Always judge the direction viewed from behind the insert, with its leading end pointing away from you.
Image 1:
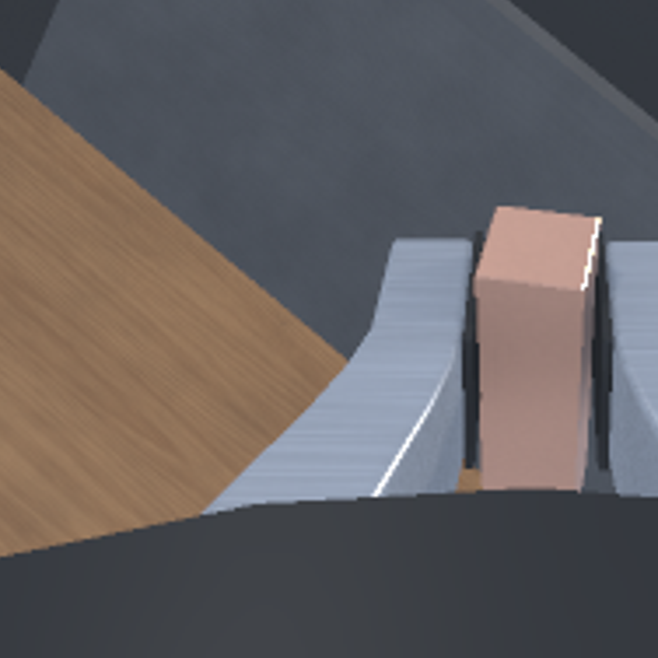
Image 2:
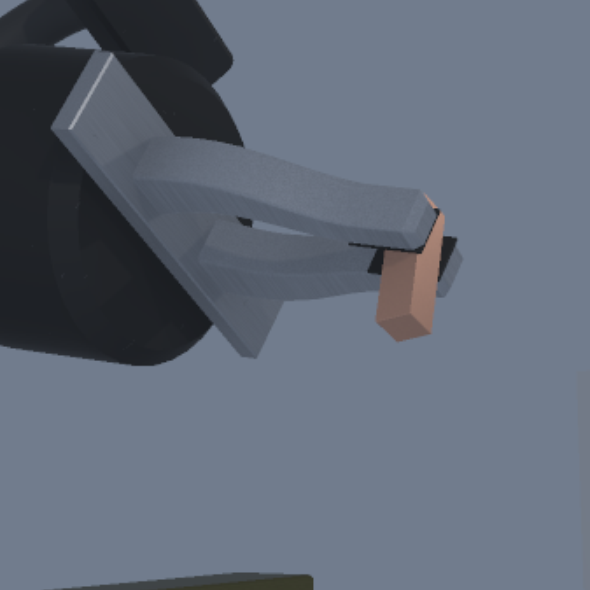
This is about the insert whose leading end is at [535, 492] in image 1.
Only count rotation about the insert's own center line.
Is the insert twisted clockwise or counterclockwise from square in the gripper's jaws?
clockwise

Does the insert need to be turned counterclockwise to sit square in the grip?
yes
